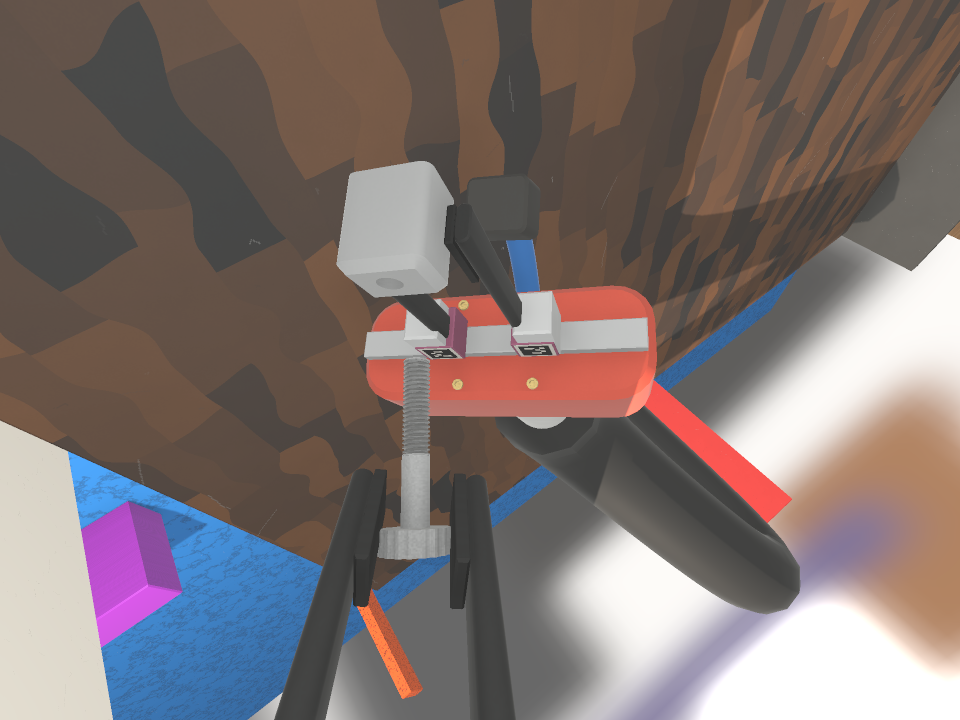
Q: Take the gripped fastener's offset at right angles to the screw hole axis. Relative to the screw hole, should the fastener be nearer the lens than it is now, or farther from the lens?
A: Farther
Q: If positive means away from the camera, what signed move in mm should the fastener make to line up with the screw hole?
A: +9.0 mm
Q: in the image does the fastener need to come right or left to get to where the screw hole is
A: left
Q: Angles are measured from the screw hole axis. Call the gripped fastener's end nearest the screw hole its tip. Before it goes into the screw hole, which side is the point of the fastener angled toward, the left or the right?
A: It's angled toward the left.
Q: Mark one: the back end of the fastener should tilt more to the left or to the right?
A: left
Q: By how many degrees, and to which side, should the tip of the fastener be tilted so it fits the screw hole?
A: 4° to the right
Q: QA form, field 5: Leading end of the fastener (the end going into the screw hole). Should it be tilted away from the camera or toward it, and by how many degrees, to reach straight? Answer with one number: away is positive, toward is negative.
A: -3°
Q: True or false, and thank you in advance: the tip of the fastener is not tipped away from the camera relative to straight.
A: False
